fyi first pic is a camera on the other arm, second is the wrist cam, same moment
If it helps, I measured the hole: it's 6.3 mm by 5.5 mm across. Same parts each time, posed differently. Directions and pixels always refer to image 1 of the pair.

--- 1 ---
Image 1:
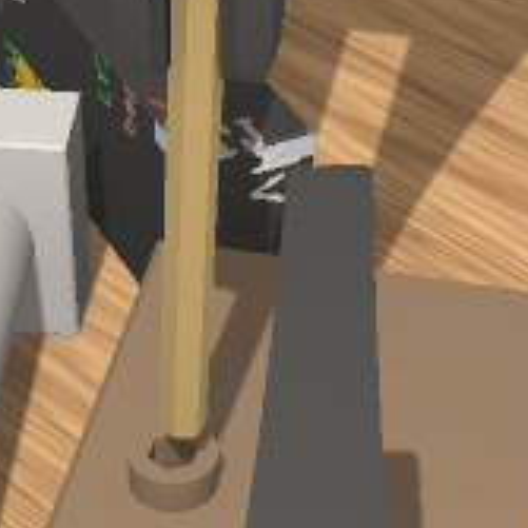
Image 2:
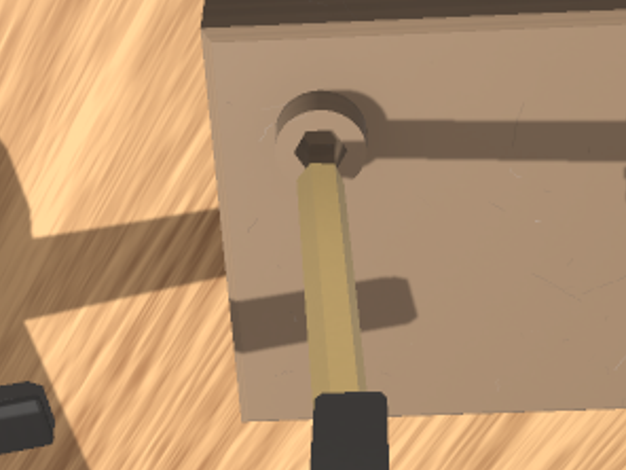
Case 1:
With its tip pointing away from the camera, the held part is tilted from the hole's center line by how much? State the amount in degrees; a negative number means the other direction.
-3
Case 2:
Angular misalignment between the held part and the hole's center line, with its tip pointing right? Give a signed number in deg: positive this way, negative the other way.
-2
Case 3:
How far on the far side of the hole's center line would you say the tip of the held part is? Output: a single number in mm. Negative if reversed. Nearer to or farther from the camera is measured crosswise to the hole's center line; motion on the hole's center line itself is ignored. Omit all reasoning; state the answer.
-0.4
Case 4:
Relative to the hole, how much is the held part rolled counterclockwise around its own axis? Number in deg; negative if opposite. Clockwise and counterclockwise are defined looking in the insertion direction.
-10
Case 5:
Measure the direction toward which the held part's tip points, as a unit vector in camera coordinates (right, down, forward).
[-0.07, 0.75, 0.66]

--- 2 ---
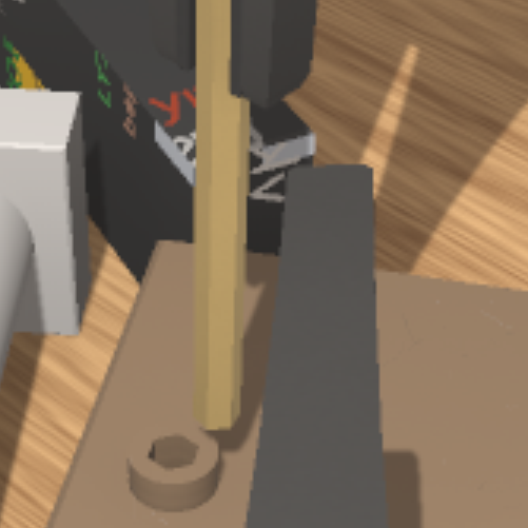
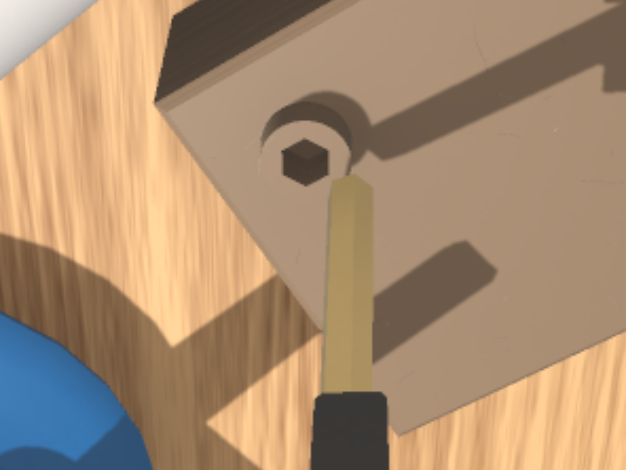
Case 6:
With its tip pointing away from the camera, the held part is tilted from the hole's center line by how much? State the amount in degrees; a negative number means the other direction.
1
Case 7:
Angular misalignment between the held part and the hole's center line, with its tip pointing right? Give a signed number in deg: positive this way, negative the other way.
-1
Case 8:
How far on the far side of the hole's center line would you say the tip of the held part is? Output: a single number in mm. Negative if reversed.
2.4
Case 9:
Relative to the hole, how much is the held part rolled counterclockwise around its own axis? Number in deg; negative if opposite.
-12
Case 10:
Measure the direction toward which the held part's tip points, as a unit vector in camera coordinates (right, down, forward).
[-0.05, 0.70, 0.71]

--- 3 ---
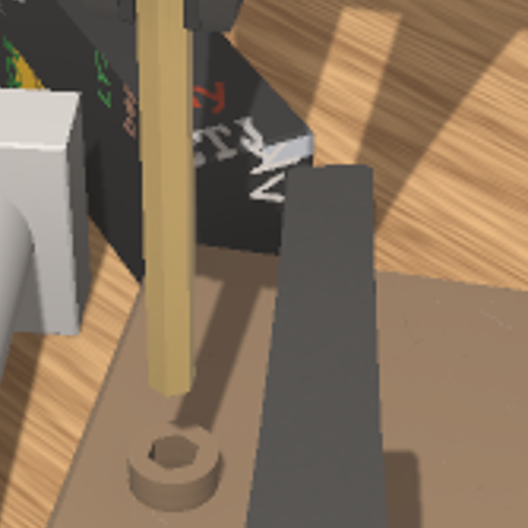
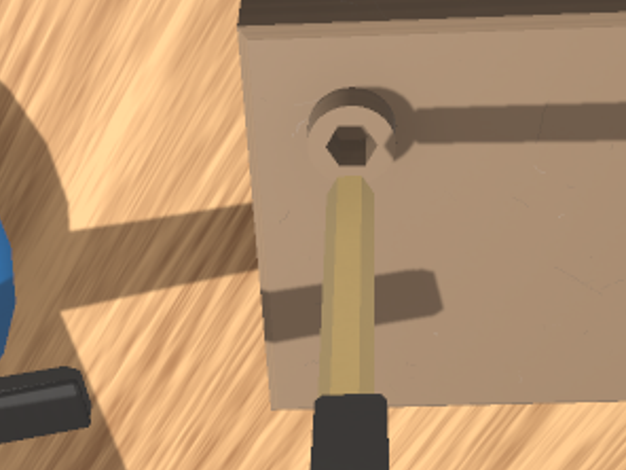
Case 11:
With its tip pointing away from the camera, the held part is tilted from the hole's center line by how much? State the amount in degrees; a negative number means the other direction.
0
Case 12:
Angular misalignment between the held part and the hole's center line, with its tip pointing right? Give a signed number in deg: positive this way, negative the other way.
0
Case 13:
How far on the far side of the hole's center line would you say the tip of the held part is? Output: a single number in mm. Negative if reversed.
0.0
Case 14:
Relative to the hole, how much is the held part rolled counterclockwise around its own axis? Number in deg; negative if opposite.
0
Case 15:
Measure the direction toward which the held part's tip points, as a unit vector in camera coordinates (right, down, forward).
[-0.04, 0.71, 0.70]

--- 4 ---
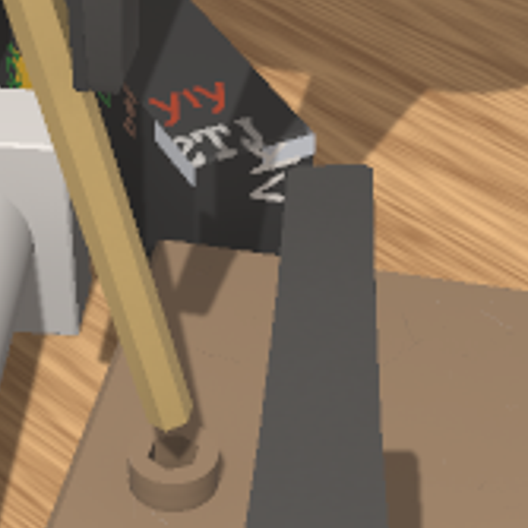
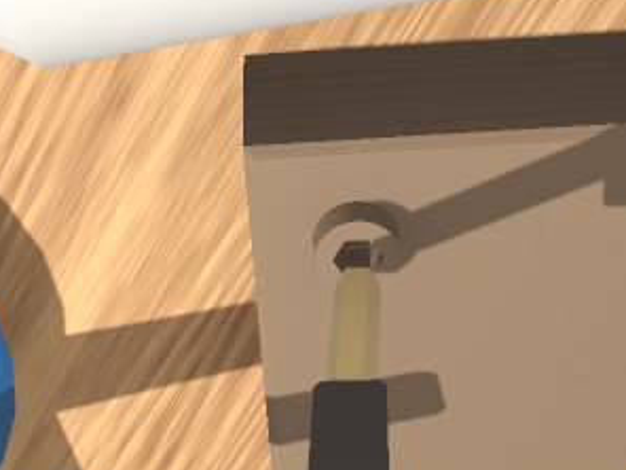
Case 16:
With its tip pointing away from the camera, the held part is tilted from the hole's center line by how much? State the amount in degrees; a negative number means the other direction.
1
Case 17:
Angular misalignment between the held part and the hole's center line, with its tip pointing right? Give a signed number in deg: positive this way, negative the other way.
12
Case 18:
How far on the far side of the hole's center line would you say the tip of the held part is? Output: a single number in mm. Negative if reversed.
-0.3
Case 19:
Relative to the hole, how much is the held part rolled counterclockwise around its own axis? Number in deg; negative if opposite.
0
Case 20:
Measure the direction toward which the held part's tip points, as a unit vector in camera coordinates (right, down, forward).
[0.18, 0.68, 0.71]

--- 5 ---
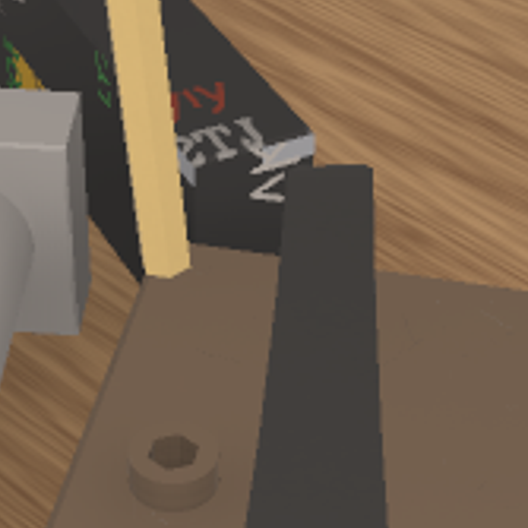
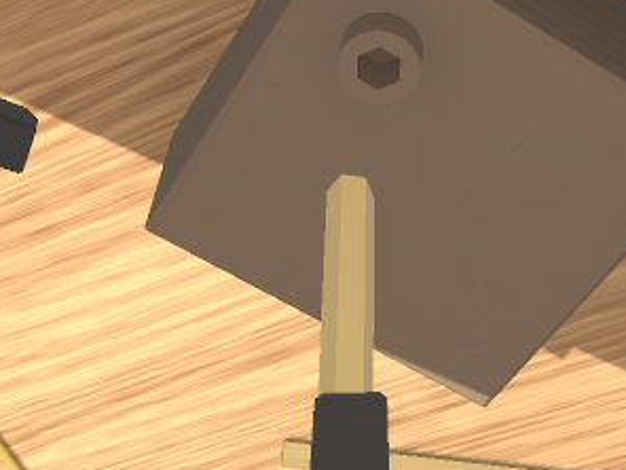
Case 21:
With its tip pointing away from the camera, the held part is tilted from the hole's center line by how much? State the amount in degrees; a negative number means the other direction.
-3
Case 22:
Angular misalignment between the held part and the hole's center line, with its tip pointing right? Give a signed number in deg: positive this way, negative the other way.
5
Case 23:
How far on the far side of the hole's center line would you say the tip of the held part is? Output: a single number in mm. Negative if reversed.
-1.3
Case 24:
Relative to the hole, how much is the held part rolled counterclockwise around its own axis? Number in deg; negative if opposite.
22
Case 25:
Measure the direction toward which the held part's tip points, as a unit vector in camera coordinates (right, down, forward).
[0.05, 0.75, 0.66]
